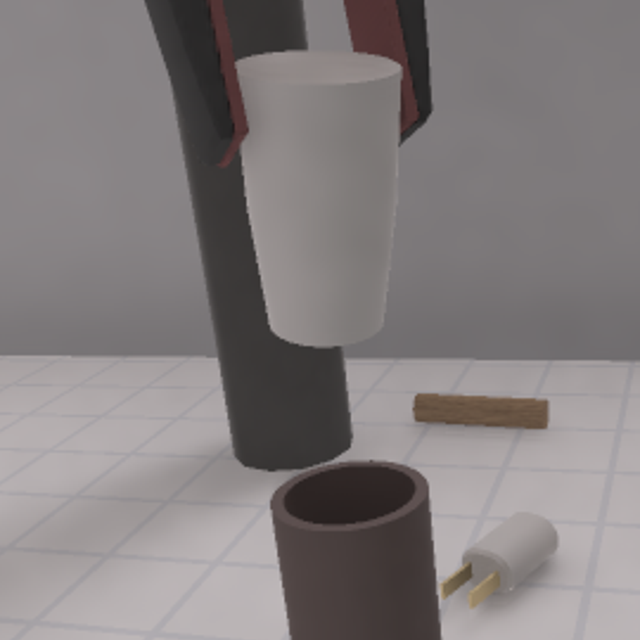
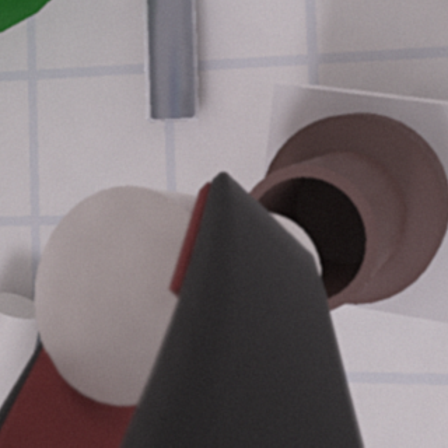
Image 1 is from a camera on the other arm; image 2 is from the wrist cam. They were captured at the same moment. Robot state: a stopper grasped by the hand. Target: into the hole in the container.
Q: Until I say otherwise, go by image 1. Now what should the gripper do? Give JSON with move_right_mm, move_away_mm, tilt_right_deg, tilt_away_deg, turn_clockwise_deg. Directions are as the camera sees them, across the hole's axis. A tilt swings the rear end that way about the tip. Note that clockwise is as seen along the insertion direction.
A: {"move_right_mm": 0.4, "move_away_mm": -1.1, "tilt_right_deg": -4, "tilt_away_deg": 10, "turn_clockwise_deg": 0}
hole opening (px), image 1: (349, 493)
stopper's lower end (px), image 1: (327, 321)
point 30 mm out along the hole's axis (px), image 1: (331, 339)
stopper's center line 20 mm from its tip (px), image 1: (322, 211)
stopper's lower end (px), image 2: (264, 275)
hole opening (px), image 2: (305, 239)
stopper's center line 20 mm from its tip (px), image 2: (208, 282)
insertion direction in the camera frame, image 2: [0.23, 0.07, 0.97]
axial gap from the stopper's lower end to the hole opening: 33.0 mm
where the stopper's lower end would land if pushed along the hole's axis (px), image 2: (309, 243)
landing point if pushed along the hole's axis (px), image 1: (347, 491)
